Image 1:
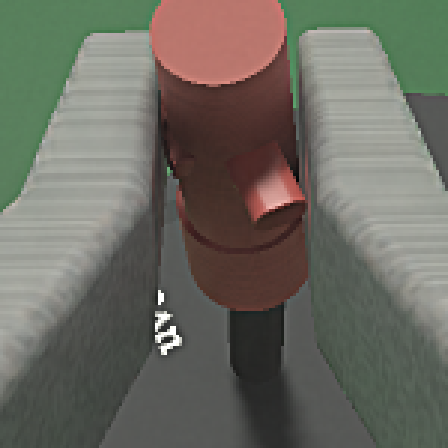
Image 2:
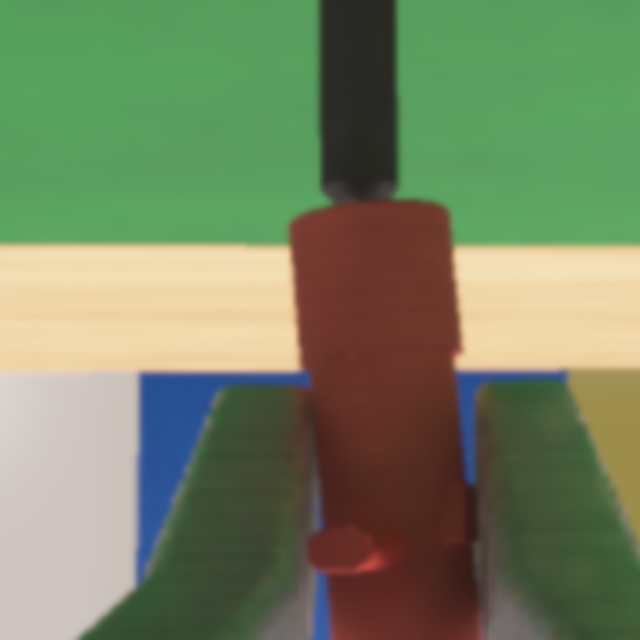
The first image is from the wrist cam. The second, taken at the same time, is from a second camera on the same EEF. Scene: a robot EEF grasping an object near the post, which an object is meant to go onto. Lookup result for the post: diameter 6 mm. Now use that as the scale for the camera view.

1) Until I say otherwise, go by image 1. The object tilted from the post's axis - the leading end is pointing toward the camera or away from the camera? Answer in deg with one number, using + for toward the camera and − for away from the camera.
1.0

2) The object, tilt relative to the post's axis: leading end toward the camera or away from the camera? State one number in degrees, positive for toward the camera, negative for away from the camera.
1.0

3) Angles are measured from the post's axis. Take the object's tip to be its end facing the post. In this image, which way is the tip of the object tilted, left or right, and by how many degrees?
Right, 4.4 degrees

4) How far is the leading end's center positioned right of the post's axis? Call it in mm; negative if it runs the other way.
-0.6

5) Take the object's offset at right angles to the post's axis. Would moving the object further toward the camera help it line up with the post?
No
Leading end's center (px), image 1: (251, 254)
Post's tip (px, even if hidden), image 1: (257, 204)
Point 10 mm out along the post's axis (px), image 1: (257, 147)
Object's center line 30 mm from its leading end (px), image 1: (221, 57)
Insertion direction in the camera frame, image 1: [0.00, 0.68, 0.73]
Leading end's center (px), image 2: (368, 215)
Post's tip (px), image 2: (359, 205)
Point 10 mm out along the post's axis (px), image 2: (361, 337)
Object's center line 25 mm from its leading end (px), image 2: (401, 575)
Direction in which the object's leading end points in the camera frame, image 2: [-0.09, -0.98, 0.20]
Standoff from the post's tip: 2.3 mm
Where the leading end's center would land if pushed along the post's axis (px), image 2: (368, 184)
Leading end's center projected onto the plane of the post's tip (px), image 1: (251, 266)

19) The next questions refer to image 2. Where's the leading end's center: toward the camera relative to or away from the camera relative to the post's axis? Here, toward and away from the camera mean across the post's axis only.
Toward

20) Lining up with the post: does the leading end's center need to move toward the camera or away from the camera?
Away
